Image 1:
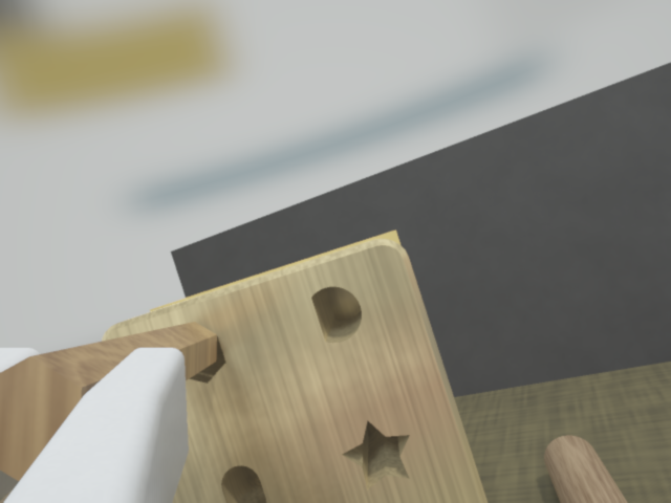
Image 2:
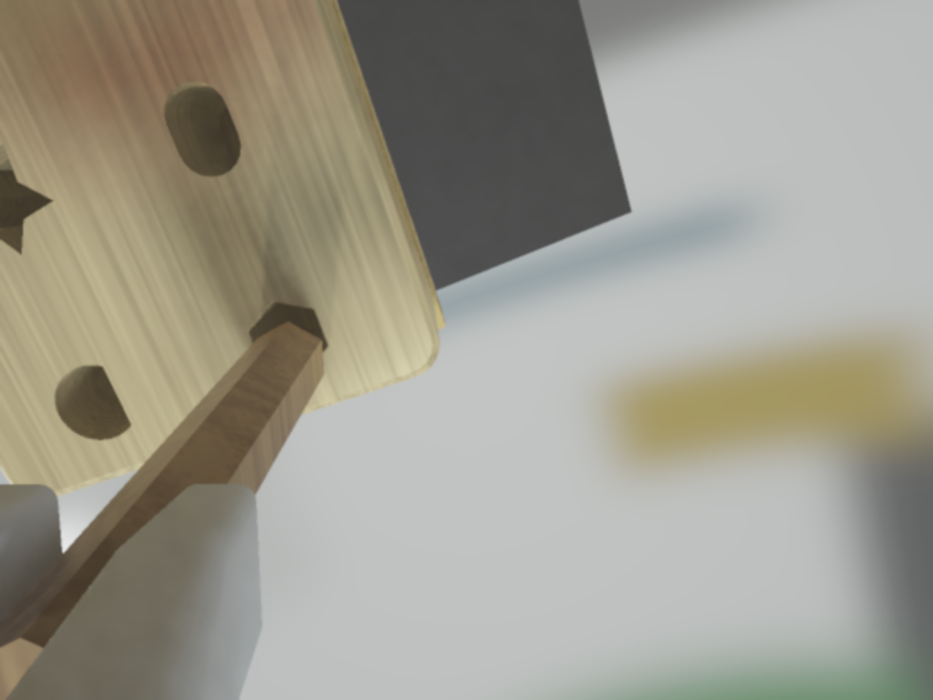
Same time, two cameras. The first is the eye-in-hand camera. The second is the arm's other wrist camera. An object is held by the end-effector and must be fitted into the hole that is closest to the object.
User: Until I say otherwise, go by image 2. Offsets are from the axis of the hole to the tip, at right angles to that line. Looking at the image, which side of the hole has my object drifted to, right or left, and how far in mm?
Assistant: Right, 1 mm
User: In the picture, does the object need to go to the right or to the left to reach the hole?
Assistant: It needs to go to the left.
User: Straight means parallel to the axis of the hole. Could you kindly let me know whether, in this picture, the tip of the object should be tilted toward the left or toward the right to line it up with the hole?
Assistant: The tip should be tilted toward the left.
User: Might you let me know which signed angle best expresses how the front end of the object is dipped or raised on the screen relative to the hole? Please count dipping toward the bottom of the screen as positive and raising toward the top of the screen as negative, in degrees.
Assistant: -7°
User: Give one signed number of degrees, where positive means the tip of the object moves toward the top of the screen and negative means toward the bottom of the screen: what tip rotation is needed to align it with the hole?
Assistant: -7
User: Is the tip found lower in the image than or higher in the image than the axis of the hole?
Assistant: lower
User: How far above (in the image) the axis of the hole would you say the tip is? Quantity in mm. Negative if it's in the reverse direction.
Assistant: -3
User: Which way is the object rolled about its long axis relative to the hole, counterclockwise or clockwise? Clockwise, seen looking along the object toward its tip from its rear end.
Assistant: clockwise
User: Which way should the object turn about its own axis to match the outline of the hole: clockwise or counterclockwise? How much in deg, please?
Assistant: 18° counterclockwise
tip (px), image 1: (193, 347)
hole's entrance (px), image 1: (199, 356)
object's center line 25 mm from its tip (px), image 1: (168, 358)
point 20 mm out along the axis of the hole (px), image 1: (172, 374)
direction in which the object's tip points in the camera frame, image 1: [-0.04, 0.09, 1.00]
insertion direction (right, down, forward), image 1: [0.08, -0.03, 1.00]
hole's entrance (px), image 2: (288, 338)
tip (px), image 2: (290, 356)
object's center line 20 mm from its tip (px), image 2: (261, 397)
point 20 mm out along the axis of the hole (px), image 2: (269, 364)
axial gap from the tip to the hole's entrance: 3 mm
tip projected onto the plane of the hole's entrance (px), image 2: (292, 353)
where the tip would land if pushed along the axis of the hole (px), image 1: (196, 346)
